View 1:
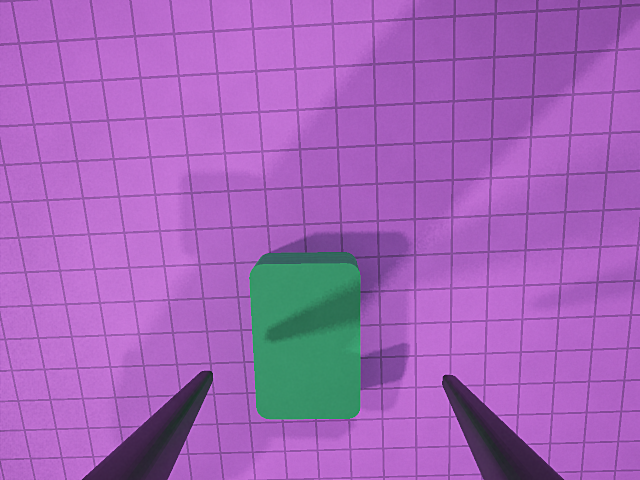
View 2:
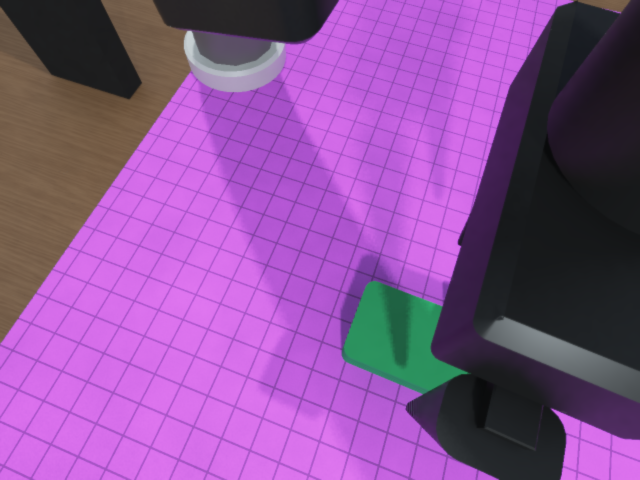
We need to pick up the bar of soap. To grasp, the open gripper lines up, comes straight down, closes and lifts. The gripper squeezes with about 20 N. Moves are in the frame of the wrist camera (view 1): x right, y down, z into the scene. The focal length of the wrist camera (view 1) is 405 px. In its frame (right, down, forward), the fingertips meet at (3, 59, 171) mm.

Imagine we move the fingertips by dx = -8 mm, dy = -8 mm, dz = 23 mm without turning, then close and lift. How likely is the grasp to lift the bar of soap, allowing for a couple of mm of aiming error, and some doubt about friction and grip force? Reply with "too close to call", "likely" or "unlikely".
too close to call

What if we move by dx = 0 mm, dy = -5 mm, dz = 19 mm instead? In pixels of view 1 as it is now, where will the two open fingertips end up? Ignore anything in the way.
(223, 351) and (429, 355)

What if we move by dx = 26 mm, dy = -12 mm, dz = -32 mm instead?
(263, 373) and (546, 378)
